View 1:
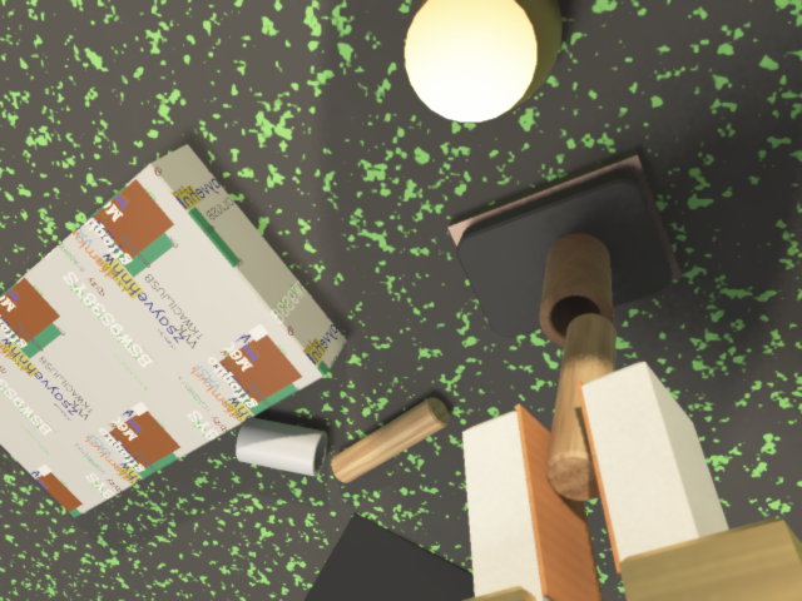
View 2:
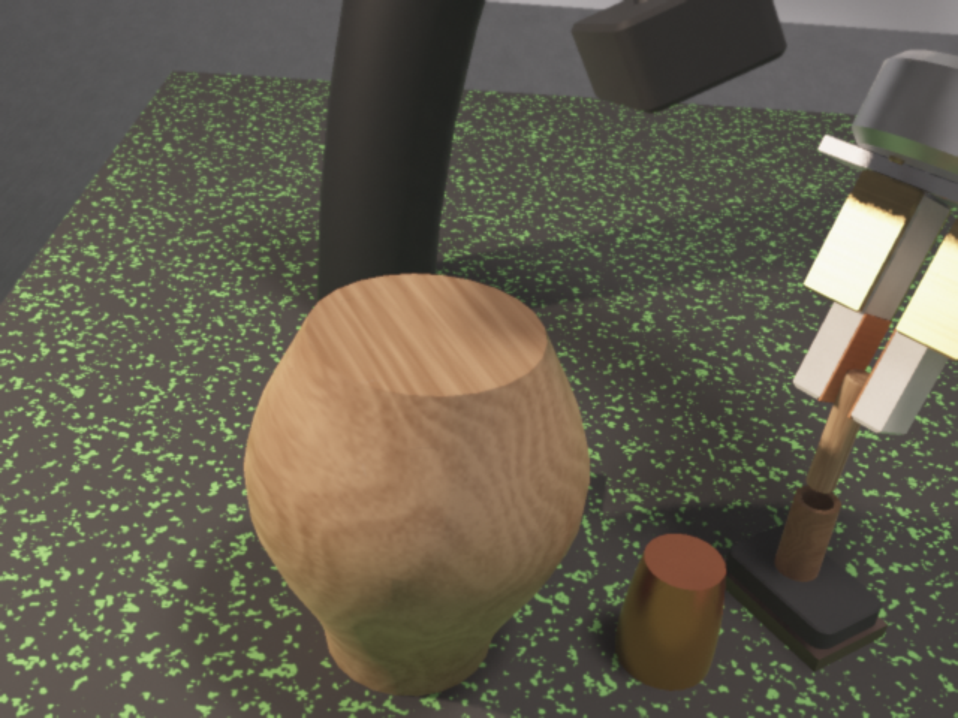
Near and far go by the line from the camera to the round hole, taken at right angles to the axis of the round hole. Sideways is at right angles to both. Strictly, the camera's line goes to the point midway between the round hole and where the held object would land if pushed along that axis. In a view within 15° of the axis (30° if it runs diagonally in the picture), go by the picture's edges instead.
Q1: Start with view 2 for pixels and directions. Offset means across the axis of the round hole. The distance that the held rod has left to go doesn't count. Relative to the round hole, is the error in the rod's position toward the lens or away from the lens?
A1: Away from the lens

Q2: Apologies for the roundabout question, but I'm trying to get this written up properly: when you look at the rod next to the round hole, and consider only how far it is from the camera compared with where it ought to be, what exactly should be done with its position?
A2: Move it closer to the camera

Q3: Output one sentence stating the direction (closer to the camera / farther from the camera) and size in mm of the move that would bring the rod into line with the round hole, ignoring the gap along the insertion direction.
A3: Move it 3.7 mm closer to the camera.

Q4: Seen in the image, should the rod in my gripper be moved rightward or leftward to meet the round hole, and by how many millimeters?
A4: Rightward, 0.9 mm

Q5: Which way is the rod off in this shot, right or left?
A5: It's off to the left.

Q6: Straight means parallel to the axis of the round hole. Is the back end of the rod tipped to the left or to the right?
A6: right
